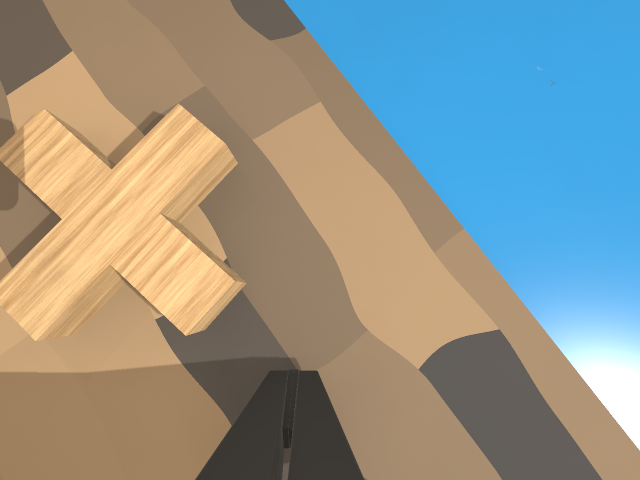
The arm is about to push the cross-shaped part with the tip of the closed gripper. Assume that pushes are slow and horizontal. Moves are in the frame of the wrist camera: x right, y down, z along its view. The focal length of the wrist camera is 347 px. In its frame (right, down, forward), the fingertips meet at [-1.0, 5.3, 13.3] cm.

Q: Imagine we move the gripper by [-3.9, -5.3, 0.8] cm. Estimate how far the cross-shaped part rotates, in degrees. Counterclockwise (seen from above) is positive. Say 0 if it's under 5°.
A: 11

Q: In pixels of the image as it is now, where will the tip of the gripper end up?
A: [200, 239]

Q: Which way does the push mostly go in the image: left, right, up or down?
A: up

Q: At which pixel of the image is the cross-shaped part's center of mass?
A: [125, 221]
